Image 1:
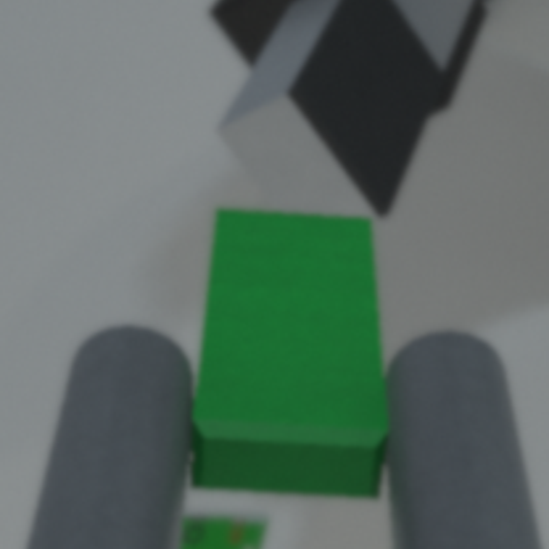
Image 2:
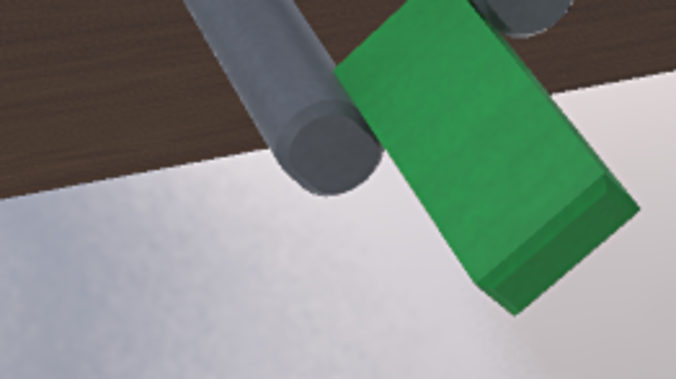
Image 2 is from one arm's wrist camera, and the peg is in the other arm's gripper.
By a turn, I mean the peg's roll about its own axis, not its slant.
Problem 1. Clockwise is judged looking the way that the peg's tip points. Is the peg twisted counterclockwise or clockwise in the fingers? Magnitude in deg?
clockwise, 3°

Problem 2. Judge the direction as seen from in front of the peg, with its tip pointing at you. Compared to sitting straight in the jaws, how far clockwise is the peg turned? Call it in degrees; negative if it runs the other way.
-3

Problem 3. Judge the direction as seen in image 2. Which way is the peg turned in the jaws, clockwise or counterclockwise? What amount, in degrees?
counterclockwise, 3°
